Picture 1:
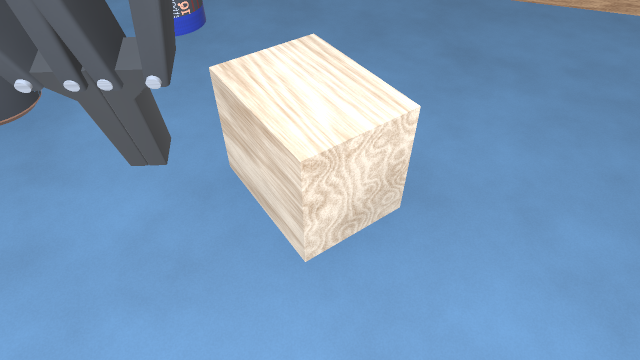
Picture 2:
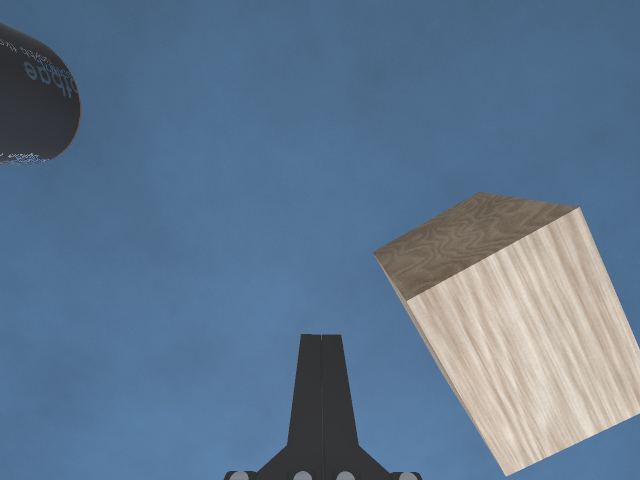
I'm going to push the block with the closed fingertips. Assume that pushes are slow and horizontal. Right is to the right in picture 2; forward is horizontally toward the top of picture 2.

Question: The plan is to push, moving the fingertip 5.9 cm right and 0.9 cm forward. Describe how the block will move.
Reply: It slides along with almost no turn.
